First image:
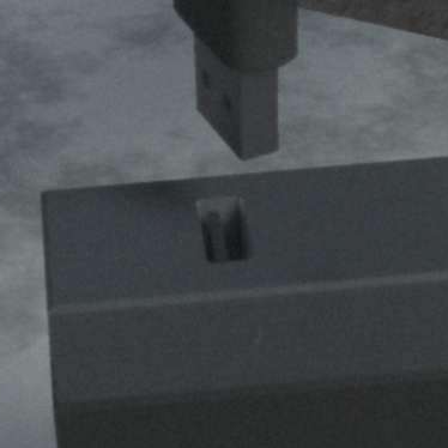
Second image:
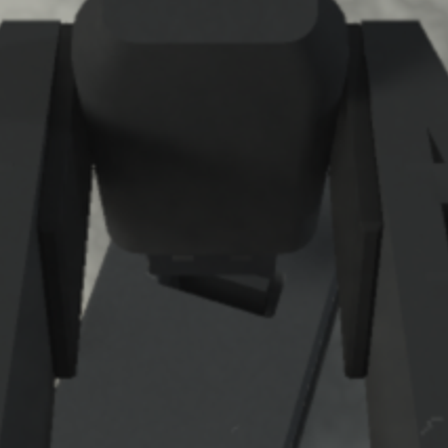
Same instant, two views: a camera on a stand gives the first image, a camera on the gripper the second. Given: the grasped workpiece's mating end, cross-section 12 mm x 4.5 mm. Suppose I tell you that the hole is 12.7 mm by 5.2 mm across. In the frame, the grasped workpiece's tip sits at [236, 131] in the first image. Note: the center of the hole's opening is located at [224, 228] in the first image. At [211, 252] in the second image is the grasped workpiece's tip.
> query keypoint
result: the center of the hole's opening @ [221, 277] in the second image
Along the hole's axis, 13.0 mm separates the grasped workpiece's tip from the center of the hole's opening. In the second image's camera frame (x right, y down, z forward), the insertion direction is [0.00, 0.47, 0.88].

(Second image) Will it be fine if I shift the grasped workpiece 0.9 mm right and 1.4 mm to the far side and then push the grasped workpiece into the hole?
Not yet. Twist the grasped workpiece 18 degrees clockwise, as seen from its rear end. Then make that move, and guide it straight in.
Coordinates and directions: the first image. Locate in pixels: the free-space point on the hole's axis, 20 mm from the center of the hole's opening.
[220, 73]
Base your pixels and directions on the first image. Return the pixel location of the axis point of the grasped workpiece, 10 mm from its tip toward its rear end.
[234, 49]
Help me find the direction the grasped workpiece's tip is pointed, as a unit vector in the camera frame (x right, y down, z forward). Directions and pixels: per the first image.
[0.05, 0.79, 0.61]
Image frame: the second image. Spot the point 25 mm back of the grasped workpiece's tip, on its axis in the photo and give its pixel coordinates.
[211, 159]
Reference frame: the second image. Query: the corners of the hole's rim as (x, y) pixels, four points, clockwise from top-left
[170, 236], [287, 272], [272, 320], [154, 282]
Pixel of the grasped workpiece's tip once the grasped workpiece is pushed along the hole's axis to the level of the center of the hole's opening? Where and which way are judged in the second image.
[212, 290]
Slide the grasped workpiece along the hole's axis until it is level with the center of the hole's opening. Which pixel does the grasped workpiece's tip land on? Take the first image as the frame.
[239, 229]
